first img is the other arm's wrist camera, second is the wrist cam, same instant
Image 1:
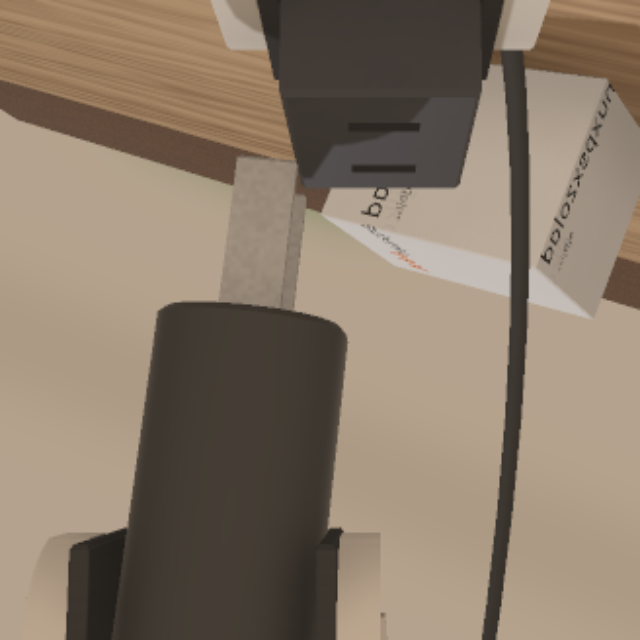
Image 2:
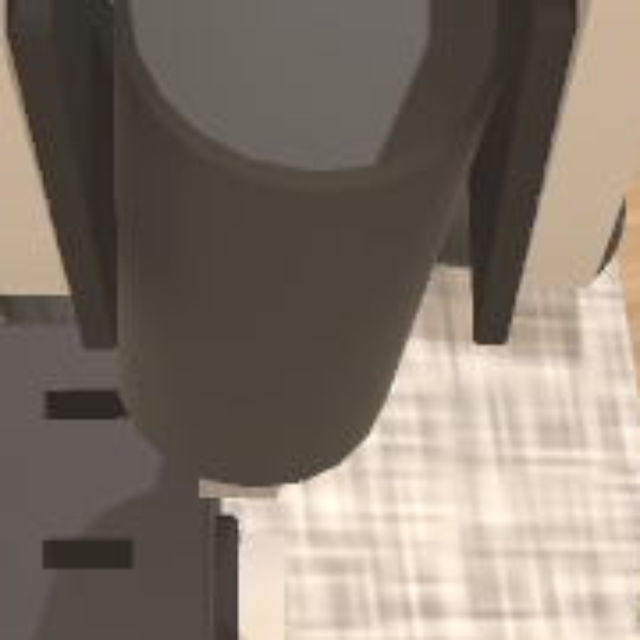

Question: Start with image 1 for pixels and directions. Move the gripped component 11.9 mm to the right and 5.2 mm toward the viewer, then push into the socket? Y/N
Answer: No. Swing the gripped component's back end 6° to the right, pivoting on its tip. Then make that move, and guide it straight in.
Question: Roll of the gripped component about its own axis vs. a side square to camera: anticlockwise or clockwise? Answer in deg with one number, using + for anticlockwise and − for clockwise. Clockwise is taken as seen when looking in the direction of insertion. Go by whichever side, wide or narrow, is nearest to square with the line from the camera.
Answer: 8
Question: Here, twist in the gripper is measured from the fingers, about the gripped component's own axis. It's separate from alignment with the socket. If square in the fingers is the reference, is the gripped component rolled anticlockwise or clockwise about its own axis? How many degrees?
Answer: 0°
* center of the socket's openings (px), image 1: (383, 149)
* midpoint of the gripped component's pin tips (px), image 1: (274, 176)
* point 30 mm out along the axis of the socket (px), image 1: (384, 429)
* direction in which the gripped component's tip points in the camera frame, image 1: [0.10, -0.98, 0.17]
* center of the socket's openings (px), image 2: (88, 478)
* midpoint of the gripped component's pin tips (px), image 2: (236, 416)
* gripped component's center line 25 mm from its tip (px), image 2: (260, 274)
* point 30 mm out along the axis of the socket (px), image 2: (37, 328)
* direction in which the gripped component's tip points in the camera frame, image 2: [-0.09, 0.20, 0.98]
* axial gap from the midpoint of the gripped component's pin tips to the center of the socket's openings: 1.6 mm
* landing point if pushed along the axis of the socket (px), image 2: (237, 423)
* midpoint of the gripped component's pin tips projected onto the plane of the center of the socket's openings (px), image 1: (274, 163)
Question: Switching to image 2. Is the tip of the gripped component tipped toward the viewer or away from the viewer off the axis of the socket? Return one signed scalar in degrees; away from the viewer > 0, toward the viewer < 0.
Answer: 0
